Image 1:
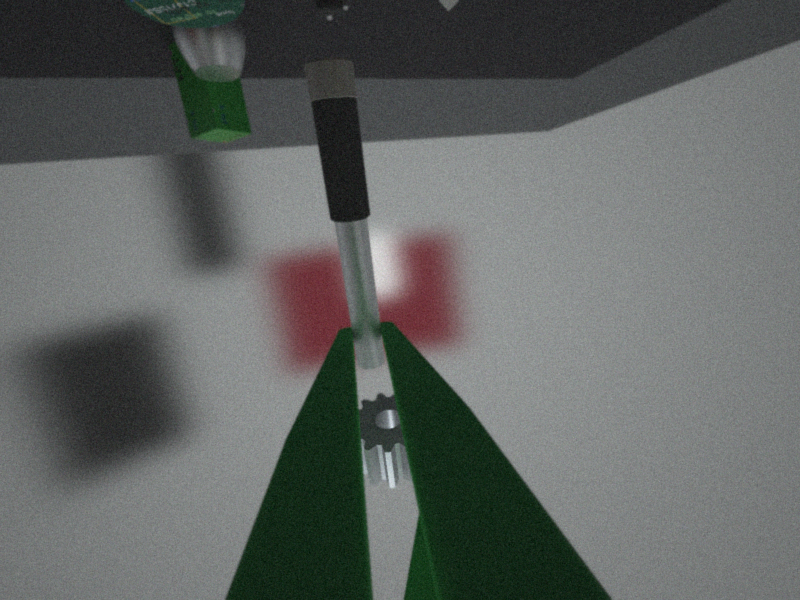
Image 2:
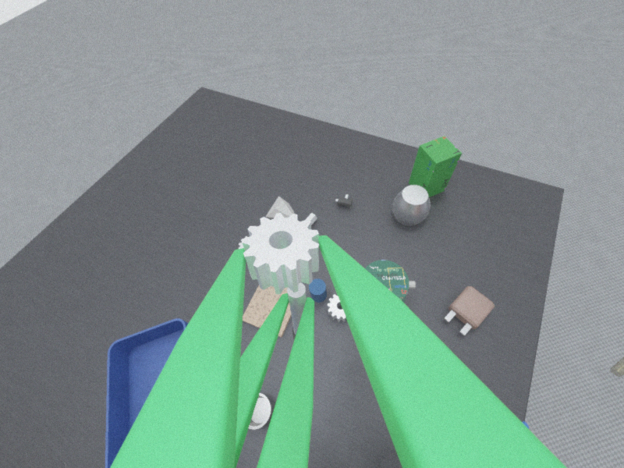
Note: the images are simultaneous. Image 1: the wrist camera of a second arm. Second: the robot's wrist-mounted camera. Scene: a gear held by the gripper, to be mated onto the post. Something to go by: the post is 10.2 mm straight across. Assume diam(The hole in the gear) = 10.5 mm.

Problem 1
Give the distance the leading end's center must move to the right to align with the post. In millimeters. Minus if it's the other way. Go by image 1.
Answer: -3.6
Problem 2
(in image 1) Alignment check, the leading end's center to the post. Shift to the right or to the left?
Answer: Left
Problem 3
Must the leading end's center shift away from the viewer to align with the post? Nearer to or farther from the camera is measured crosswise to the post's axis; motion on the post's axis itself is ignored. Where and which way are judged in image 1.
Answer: Yes
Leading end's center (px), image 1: (388, 418)
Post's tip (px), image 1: (371, 361)
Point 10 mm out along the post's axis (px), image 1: (374, 383)
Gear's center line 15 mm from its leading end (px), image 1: (392, 447)
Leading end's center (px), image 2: (284, 263)
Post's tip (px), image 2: (296, 289)
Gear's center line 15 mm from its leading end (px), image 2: (281, 243)
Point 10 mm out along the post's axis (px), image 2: (295, 279)
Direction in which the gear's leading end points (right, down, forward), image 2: [0.02, 0.67, 0.74]
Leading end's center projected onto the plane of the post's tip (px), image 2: (288, 291)
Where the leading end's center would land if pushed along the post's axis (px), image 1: (381, 363)
